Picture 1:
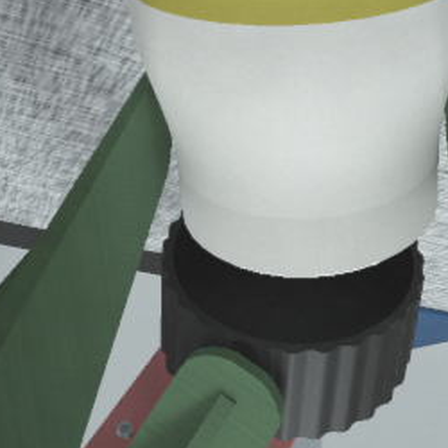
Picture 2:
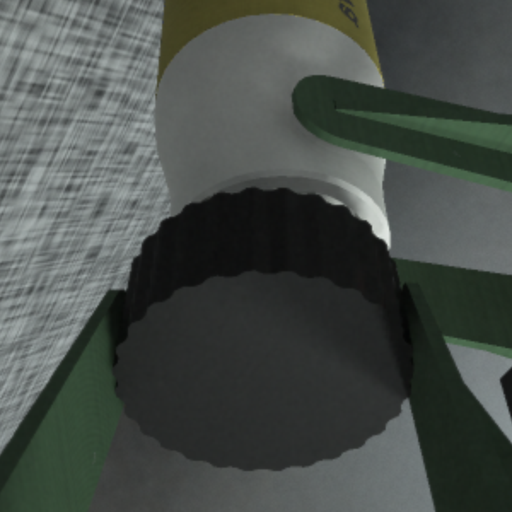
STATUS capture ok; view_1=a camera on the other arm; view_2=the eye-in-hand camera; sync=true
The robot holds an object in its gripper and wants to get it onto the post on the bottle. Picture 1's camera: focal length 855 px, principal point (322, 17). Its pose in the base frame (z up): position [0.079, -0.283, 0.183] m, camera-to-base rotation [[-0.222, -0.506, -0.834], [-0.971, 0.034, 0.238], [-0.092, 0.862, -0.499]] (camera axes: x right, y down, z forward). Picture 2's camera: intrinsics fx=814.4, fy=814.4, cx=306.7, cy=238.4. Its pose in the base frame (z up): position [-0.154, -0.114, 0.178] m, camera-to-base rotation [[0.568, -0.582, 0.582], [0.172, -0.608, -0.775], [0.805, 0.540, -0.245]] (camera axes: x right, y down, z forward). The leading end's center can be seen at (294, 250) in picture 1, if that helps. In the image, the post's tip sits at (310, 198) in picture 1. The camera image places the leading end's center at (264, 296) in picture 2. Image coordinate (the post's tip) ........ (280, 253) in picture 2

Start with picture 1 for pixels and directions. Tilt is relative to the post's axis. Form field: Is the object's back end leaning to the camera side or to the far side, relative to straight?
The back end leans 4° to the far side.

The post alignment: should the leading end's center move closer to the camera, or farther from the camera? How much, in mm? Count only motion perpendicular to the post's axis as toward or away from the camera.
Closer, 5 mm

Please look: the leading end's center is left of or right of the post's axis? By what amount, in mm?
Left, 3 mm

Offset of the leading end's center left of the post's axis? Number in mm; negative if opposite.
+3

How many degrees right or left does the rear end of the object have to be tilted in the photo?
7° right.

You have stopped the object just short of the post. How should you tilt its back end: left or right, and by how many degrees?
Right, 7°

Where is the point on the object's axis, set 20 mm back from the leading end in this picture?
(287, 329)

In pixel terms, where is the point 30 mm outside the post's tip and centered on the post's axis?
(317, 333)

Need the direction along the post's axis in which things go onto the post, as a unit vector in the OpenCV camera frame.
[-0.04, -0.93, -0.36]

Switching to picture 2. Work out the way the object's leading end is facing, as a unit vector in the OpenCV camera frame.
[-0.05, -0.64, 0.77]

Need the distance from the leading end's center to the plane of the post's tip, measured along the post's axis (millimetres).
15 mm

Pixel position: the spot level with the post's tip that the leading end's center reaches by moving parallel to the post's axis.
(262, 236)

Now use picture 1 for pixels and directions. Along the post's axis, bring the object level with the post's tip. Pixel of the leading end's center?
(290, 183)

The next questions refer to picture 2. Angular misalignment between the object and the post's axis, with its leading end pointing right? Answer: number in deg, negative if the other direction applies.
+1
